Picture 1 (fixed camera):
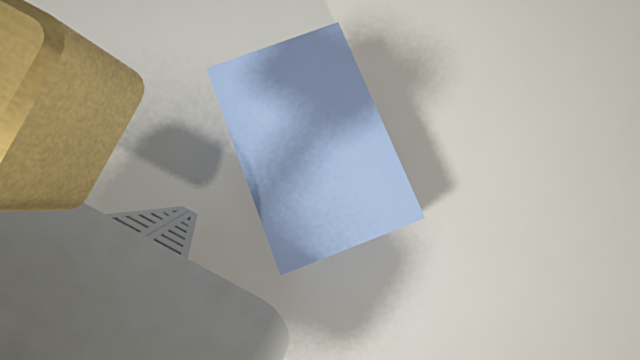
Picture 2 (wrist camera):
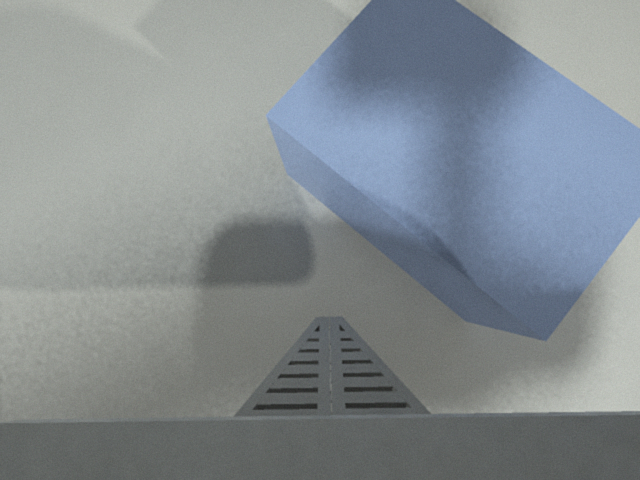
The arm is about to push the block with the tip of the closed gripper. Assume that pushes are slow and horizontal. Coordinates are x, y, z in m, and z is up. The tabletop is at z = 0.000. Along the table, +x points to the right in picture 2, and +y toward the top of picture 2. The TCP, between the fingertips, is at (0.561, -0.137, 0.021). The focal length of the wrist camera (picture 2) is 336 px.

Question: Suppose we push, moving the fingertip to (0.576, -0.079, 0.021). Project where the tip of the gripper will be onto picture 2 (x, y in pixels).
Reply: (372, 162)

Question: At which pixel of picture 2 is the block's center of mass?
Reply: (439, 168)

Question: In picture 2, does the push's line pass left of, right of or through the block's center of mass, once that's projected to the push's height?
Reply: Left of it

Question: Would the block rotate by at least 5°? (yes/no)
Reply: yes

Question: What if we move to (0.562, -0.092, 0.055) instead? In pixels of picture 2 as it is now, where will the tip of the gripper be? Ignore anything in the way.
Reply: (336, 163)

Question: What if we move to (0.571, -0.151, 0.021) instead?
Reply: (362, 369)
